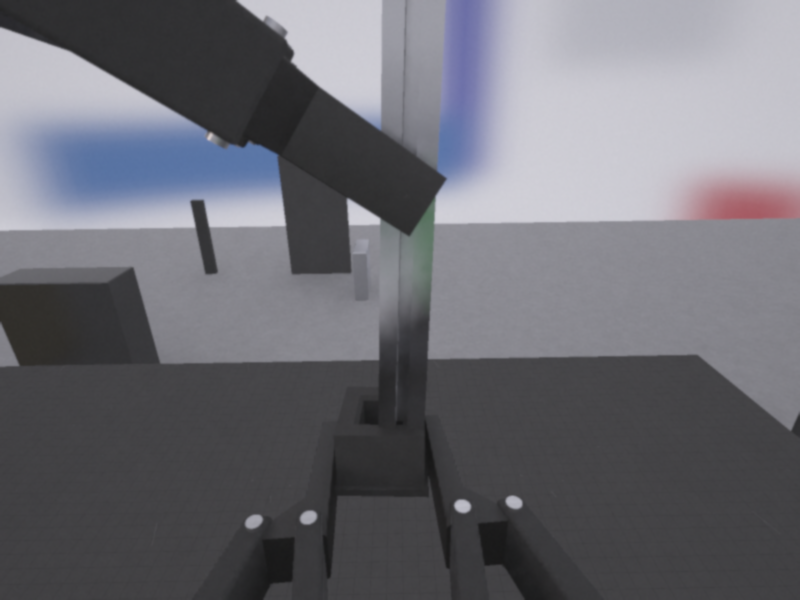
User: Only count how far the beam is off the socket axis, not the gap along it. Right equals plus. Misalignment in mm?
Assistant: 7.1 mm
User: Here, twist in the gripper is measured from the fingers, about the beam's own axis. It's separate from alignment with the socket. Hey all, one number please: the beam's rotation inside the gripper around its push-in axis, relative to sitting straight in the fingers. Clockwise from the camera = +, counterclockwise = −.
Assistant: 14°
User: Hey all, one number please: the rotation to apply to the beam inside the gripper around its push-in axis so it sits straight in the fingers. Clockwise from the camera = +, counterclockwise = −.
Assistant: -14°
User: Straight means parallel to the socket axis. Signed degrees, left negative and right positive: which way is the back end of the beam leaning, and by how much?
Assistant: +2°
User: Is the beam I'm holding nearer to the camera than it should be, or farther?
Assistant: It's nearer than it should be.
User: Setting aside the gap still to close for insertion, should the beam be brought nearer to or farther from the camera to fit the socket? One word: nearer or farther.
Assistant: farther
